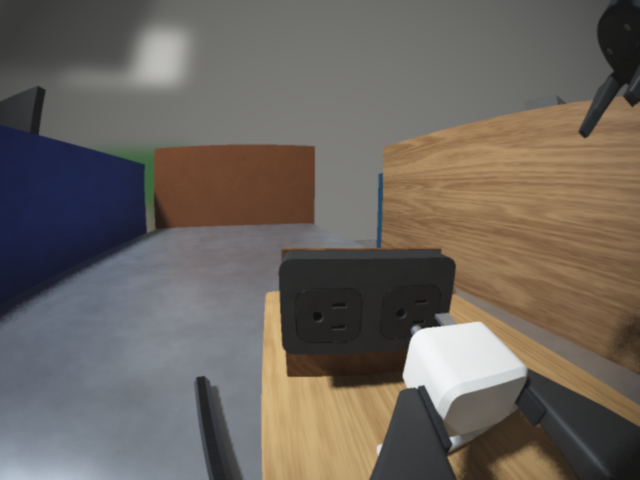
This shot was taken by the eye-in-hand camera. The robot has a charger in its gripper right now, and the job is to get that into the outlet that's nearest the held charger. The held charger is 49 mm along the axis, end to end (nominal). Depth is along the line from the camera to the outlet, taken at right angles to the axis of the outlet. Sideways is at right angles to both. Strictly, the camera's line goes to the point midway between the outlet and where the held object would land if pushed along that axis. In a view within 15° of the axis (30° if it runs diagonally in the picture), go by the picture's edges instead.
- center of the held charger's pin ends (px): (427, 328)
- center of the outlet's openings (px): (411, 312)
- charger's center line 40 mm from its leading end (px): (470, 391)
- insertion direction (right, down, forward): [-0.04, -0.16, 0.99]
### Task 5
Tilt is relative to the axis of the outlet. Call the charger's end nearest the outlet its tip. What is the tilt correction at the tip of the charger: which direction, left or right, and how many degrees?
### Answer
Left, 4°
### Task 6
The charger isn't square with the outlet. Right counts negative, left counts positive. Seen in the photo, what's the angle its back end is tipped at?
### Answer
4°
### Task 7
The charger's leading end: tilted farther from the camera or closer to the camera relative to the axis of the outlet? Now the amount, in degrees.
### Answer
closer, 3°
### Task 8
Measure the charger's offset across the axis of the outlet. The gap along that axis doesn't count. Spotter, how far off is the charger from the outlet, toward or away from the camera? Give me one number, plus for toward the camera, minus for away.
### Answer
+7.5 mm
